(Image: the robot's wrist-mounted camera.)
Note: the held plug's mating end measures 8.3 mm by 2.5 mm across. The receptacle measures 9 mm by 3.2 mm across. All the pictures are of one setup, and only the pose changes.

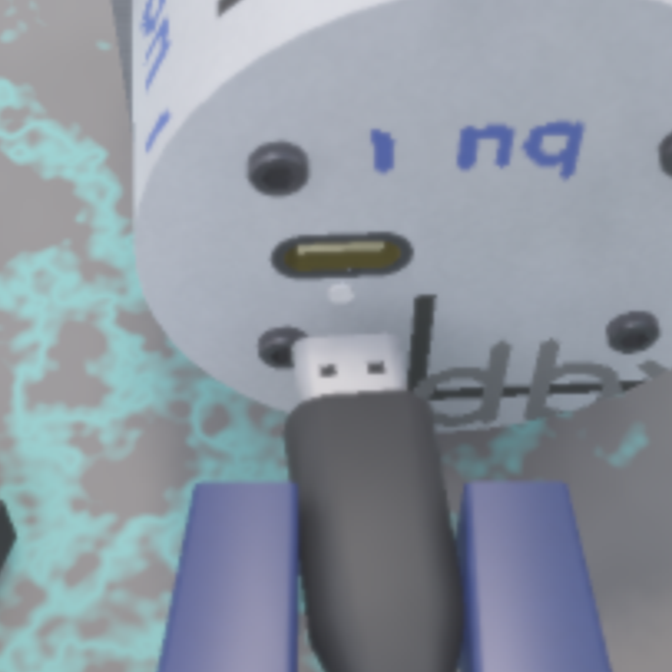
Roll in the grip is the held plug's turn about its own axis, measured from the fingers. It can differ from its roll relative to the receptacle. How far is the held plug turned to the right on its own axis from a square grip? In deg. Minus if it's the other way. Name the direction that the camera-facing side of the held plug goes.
3
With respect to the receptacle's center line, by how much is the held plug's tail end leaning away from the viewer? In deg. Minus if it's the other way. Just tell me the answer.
0
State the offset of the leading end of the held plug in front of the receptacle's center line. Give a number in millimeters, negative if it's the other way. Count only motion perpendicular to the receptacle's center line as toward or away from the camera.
-2.4
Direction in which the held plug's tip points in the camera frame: [-0.11, -0.90, 0.41]
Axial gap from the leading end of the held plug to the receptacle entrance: 6.3 mm

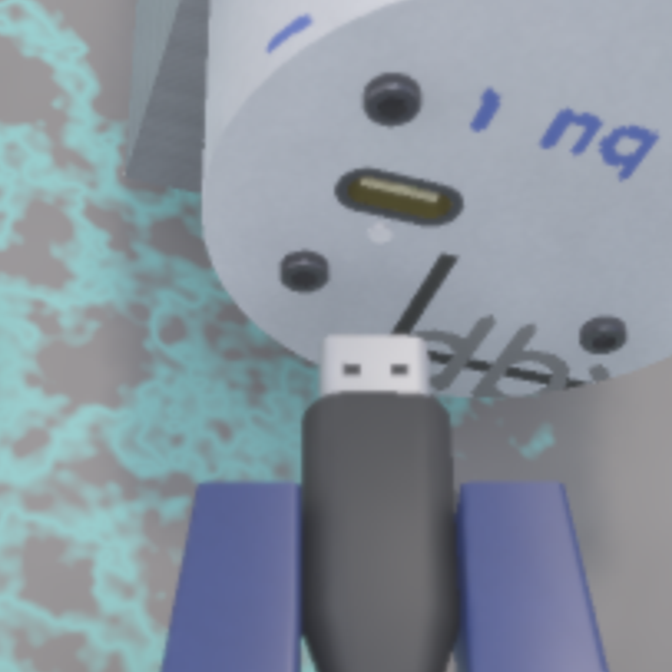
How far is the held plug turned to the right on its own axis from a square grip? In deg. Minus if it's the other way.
2
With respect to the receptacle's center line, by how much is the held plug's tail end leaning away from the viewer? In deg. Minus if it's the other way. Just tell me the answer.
0
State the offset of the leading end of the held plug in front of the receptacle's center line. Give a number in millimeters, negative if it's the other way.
1.8
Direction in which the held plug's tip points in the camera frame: [0.00, -0.90, 0.43]
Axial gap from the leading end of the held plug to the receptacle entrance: 15.6 mm

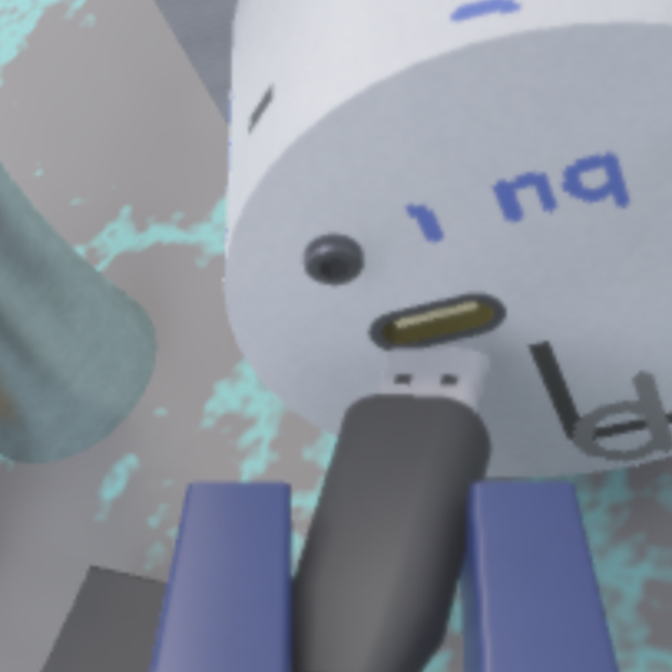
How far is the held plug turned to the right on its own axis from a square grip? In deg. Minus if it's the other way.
-15
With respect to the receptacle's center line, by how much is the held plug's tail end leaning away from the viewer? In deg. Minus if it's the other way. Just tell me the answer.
-5
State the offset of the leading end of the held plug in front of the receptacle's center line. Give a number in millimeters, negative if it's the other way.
0.0
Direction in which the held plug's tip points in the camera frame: [0.25, -0.84, 0.48]
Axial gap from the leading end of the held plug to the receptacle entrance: 3.4 mm

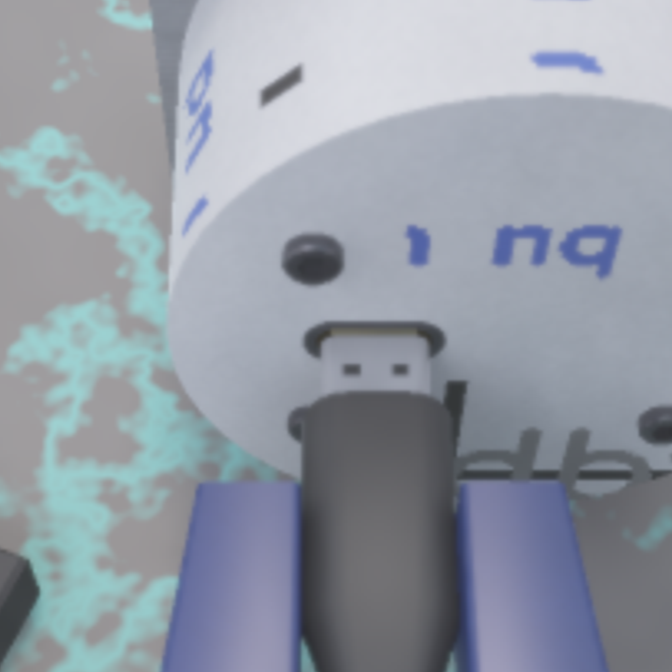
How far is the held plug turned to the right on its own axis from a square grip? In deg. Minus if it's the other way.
0
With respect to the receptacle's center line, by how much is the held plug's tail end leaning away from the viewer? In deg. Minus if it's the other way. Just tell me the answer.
0
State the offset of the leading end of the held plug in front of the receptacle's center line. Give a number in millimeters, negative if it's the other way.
0.0
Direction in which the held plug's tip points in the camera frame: [0.00, -0.90, 0.43]
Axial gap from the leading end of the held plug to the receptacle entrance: 0.2 mm

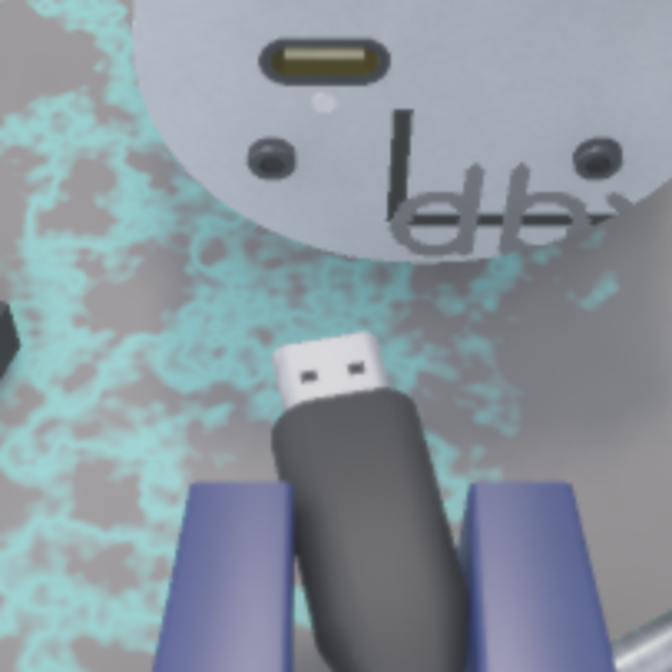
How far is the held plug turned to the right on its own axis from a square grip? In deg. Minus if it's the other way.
0
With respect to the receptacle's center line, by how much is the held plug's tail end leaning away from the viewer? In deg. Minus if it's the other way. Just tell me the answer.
0
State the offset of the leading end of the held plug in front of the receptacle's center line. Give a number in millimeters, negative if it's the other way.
-1.9
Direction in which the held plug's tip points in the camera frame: [-0.20, -0.89, 0.42]
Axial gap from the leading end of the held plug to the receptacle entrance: 27.3 mm

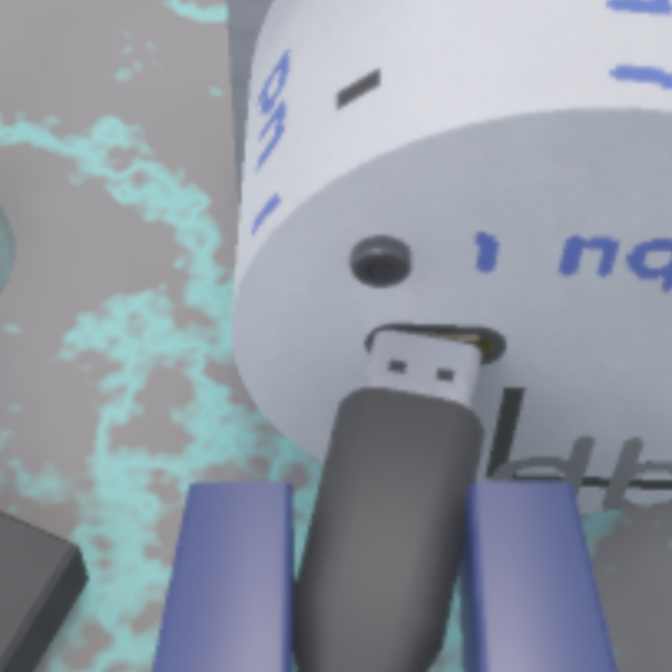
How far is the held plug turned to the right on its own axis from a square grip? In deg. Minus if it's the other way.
0
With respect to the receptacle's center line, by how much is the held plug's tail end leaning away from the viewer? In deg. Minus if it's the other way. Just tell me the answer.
0
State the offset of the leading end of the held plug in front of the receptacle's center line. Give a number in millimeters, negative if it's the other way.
1.2
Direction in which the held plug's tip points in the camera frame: [0.21, -0.90, 0.39]
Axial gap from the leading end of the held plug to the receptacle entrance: 0.8 mm

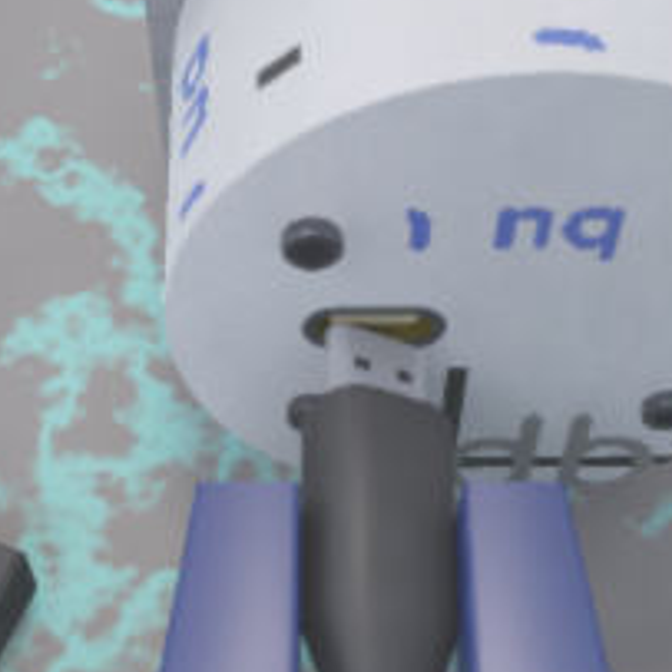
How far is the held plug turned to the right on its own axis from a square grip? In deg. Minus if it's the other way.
28
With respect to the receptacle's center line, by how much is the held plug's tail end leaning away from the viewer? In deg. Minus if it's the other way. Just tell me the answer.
0
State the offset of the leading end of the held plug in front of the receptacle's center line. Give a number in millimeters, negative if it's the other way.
-1.6
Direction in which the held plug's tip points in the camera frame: [0.00, -0.91, 0.42]
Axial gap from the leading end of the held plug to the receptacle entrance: 0.2 mm

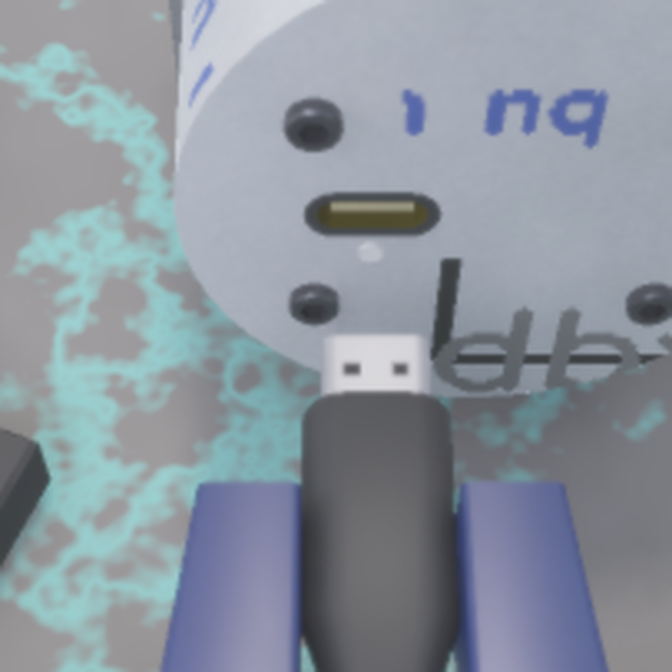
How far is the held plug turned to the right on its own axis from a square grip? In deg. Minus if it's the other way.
0
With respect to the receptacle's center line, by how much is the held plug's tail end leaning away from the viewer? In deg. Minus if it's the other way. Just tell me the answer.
0
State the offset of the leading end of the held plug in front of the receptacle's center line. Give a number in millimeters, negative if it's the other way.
0.0
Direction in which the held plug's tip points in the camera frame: [0.00, -0.91, 0.42]
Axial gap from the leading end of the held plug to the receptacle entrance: 12.4 mm
